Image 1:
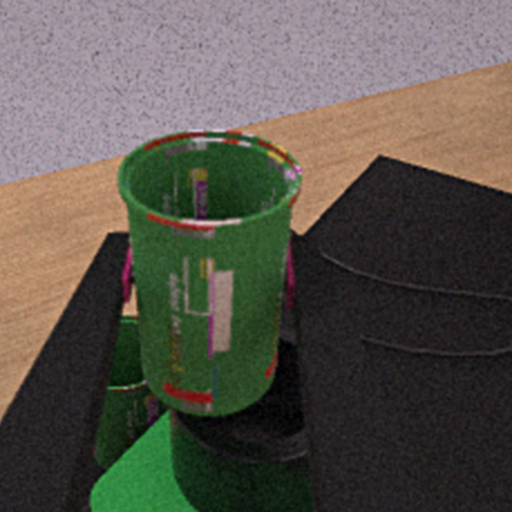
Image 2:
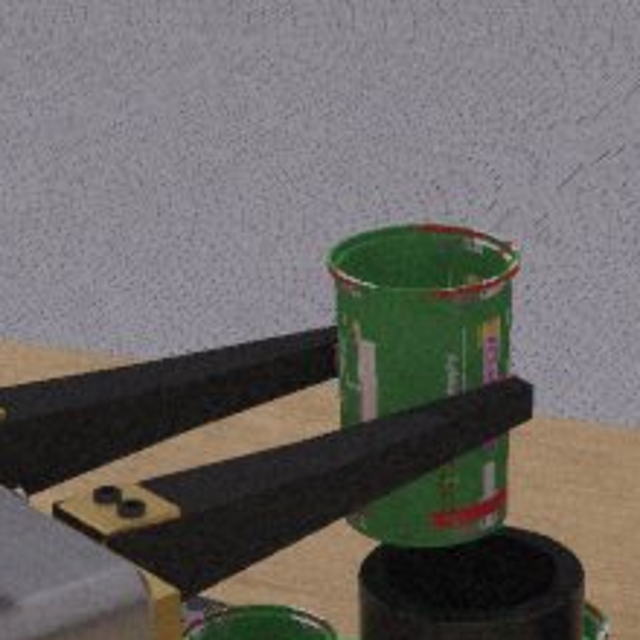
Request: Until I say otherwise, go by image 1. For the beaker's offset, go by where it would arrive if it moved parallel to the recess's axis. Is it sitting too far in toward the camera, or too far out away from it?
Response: Too far in toward the camera

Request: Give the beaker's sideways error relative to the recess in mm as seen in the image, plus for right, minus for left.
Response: -13.5 mm

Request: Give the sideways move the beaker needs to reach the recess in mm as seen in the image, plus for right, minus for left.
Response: +13.5 mm

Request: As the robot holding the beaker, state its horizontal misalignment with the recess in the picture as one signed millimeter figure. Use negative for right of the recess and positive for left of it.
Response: +13.5 mm
